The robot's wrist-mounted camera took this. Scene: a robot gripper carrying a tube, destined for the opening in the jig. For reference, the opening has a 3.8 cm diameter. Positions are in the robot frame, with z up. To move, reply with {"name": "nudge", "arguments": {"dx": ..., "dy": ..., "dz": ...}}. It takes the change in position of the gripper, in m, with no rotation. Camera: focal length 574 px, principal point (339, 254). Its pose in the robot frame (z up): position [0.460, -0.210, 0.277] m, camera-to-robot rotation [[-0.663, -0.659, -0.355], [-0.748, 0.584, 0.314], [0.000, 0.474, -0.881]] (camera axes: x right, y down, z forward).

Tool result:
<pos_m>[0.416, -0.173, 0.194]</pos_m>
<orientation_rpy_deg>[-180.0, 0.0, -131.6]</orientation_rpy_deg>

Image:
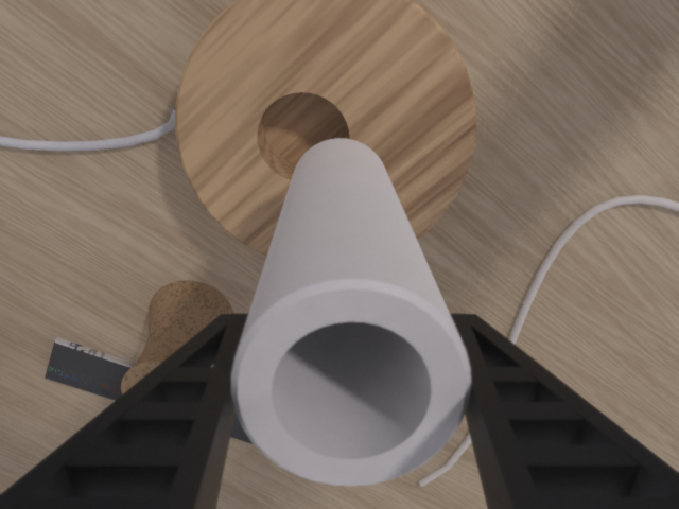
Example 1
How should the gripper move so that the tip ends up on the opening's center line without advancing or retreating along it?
{"name": "nudge", "arguments": {"dx": 0.014, "dy": 0.008, "dz": 0.000}}
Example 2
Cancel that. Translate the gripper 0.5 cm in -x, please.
{"name": "nudge", "arguments": {"dx": -0.005, "dy": 0.000, "dz": 0.000}}
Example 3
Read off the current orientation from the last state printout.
[-180.0, 0.0, -131.6]
